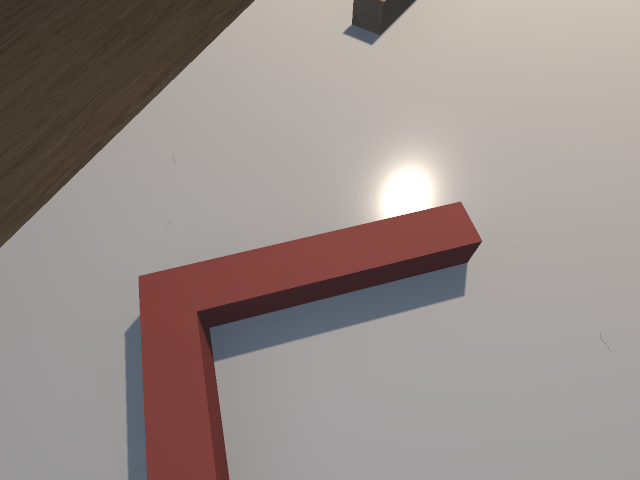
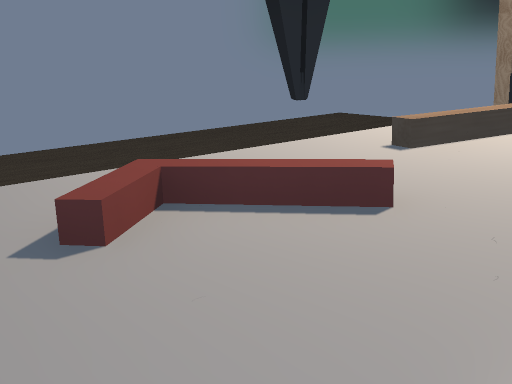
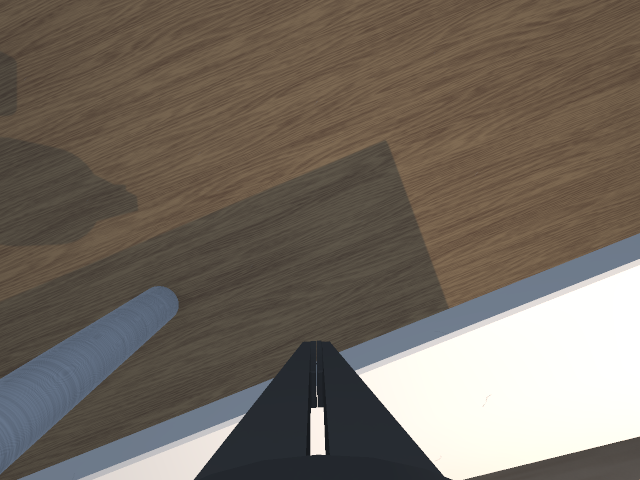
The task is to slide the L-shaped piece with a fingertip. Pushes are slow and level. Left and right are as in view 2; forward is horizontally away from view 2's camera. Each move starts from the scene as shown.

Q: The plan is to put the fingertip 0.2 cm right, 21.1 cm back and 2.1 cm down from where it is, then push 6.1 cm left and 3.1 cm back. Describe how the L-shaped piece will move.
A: It slides along with almost no turn.

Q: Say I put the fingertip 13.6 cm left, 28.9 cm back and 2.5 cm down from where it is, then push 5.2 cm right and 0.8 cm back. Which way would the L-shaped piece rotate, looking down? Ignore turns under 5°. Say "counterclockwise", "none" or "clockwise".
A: counterclockwise

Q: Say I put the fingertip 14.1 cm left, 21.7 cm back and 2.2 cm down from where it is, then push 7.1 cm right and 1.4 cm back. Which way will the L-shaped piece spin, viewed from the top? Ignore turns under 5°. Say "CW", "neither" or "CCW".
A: CW

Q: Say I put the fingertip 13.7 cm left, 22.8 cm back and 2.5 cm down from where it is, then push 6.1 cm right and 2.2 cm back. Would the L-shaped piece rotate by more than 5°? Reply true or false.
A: false

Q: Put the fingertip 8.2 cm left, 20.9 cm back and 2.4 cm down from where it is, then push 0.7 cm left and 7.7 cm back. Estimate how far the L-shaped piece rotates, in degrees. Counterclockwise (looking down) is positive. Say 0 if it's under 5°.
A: 41

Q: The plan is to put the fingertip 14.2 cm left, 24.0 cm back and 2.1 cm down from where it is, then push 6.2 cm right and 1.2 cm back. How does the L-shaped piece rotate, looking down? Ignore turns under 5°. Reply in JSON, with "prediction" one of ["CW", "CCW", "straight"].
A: {"prediction": "straight"}

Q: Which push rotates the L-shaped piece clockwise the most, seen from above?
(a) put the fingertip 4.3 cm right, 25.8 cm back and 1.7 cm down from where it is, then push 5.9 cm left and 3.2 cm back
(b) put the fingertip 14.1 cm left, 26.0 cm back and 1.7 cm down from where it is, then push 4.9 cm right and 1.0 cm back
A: (a)
